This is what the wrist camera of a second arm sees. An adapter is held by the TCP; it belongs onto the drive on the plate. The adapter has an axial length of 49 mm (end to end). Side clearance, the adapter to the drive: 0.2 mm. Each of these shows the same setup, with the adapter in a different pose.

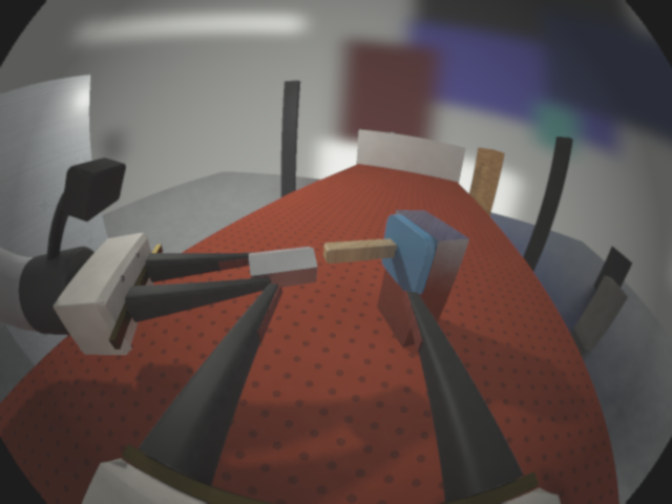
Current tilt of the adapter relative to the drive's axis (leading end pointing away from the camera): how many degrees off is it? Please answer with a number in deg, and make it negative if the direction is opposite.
+3
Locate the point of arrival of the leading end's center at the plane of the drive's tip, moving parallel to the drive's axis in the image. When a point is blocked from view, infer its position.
(324, 262)

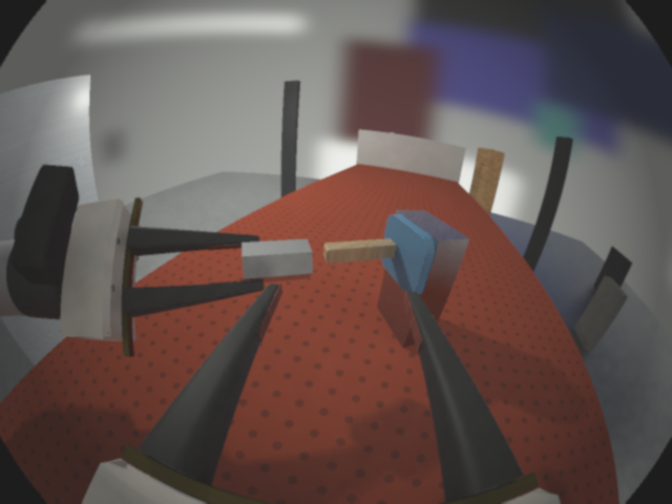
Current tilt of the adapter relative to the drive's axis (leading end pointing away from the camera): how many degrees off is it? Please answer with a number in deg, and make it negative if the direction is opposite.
+4
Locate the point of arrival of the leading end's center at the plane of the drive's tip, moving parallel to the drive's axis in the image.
(326, 257)
